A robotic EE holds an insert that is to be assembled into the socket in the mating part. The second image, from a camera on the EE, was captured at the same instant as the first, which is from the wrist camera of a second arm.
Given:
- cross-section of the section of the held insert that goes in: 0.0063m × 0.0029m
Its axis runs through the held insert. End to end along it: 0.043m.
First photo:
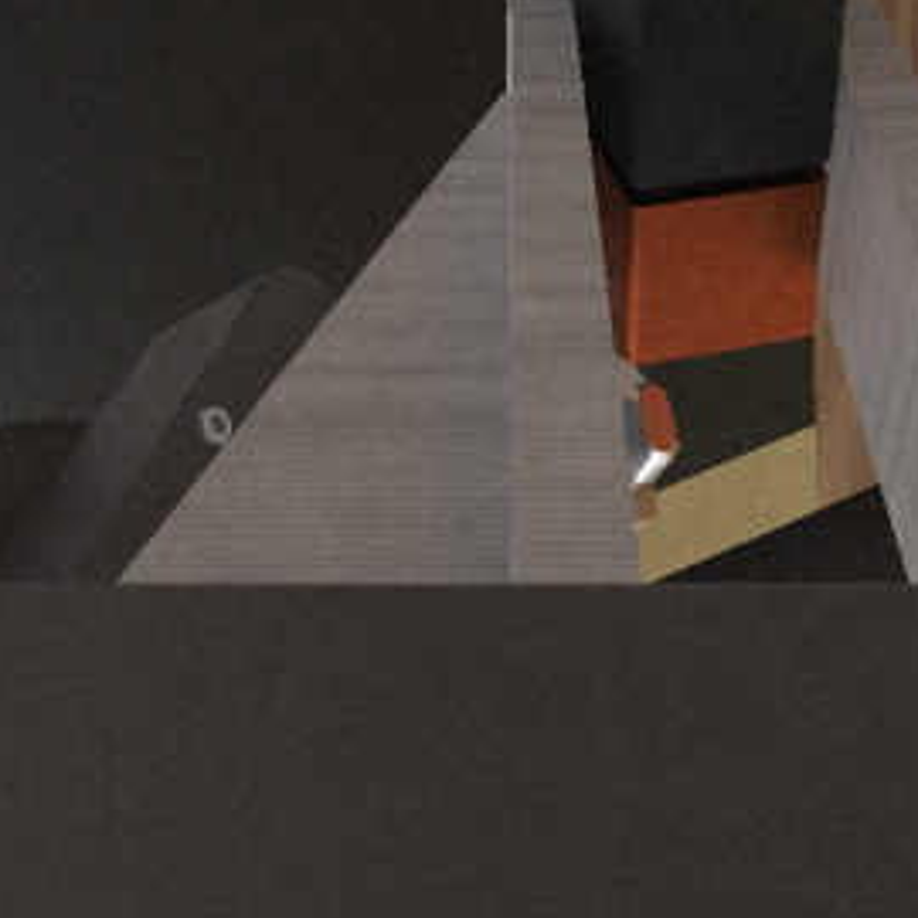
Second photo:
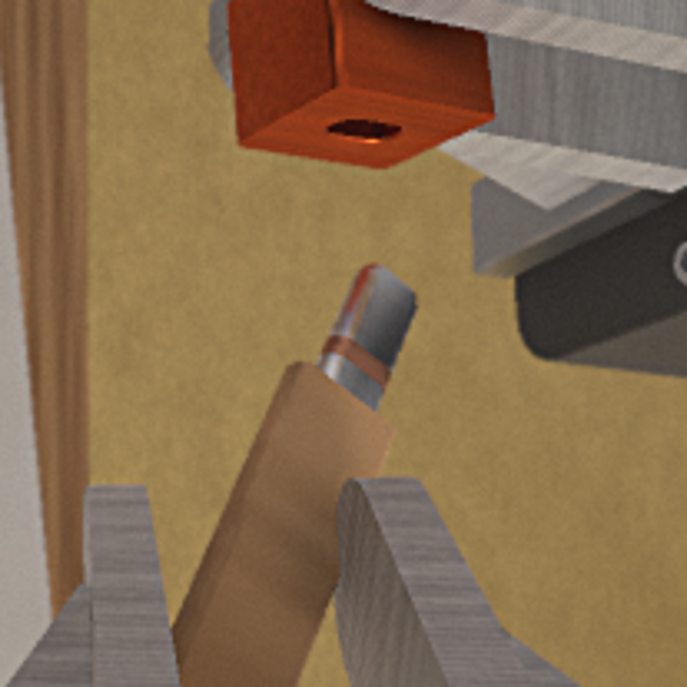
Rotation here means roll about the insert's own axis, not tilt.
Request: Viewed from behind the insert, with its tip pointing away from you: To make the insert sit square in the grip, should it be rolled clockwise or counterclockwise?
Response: counterclockwise
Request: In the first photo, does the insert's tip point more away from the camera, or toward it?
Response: toward
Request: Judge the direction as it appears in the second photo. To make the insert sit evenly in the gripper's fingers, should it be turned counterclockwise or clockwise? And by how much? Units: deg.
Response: counterclockwise, 31°
